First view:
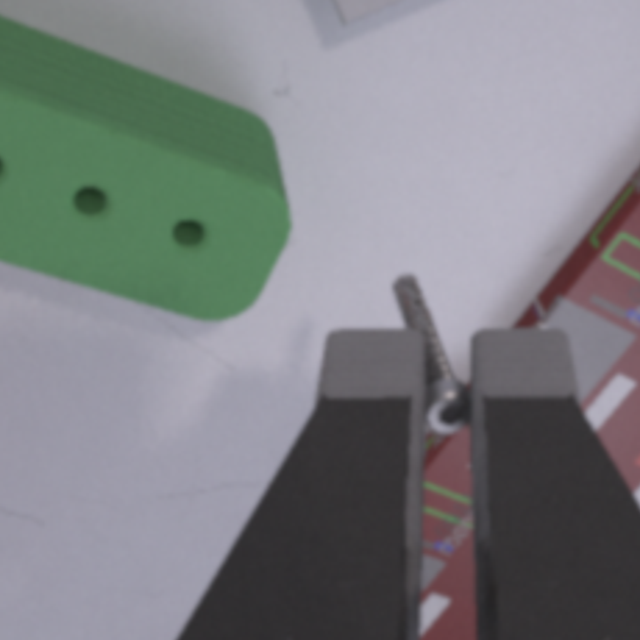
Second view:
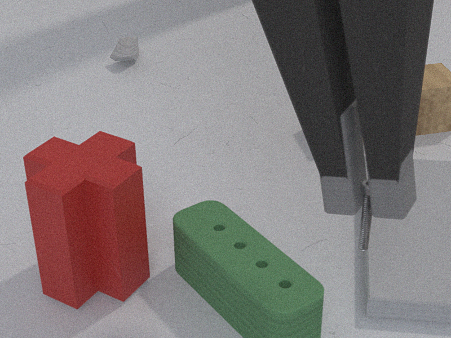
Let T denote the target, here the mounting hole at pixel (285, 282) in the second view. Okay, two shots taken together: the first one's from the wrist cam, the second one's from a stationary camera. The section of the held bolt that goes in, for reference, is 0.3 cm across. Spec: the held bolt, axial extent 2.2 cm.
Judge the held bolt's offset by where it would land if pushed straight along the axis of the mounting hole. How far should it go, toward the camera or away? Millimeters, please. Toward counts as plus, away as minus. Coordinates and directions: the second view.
-5 mm
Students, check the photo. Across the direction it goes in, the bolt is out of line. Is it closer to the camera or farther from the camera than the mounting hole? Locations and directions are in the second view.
Closer
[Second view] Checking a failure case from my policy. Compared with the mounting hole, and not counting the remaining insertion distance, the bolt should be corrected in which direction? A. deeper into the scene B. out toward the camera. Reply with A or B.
A
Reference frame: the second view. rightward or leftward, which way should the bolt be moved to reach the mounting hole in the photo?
leftward
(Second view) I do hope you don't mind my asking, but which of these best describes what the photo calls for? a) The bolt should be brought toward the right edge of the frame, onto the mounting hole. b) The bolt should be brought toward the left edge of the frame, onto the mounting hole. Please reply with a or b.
b
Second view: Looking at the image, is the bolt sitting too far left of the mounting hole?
No
